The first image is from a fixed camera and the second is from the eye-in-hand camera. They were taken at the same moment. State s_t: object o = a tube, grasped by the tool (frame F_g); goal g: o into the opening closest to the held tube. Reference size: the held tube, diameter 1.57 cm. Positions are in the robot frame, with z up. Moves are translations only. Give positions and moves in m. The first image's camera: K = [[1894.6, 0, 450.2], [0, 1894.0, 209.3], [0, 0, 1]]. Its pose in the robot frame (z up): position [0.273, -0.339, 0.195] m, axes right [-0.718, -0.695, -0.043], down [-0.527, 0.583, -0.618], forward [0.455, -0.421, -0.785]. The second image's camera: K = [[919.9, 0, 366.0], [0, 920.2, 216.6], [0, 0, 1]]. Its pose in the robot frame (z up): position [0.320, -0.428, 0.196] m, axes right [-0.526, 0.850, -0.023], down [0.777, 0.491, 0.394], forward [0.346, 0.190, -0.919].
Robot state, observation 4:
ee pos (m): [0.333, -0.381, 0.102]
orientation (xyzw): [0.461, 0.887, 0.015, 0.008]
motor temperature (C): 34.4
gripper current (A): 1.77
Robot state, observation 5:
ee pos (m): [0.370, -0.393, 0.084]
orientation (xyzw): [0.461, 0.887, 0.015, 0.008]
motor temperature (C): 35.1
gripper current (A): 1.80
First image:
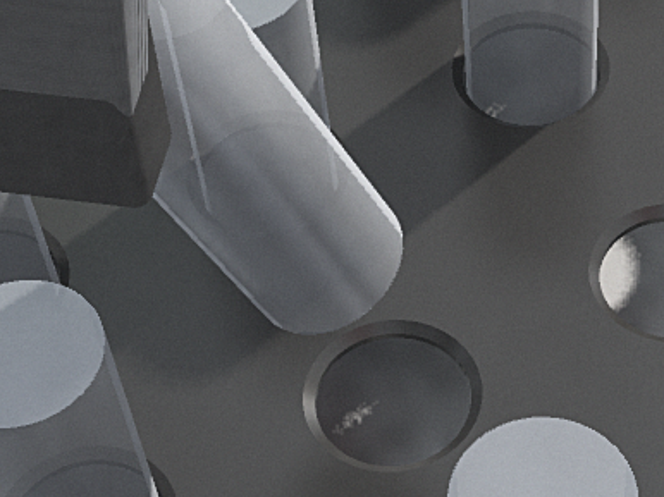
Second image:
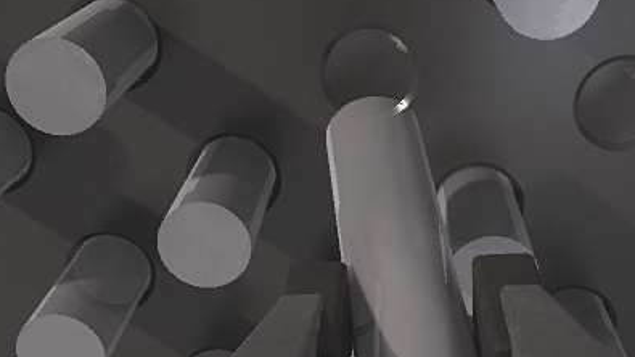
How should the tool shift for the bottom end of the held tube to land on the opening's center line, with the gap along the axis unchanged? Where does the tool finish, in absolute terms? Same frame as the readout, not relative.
[0.367, -0.396, 0.084]

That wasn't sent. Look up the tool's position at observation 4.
[0.333, -0.381, 0.102]

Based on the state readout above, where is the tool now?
[0.370, -0.393, 0.084]
